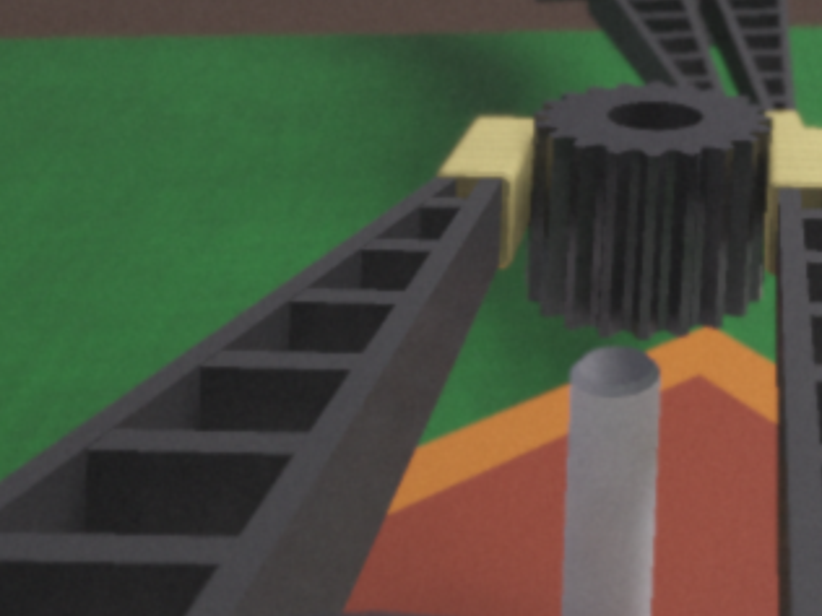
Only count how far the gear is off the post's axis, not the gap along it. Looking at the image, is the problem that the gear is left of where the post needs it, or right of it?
It's right of it.

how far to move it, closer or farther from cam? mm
closer, 3.2 mm

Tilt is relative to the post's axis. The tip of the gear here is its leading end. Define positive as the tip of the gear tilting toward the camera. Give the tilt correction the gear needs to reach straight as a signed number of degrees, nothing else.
-1.7

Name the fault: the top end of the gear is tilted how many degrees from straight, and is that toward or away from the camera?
1.7 degrees away from the camera

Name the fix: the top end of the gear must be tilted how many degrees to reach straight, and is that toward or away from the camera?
1.7 degrees toward the camera
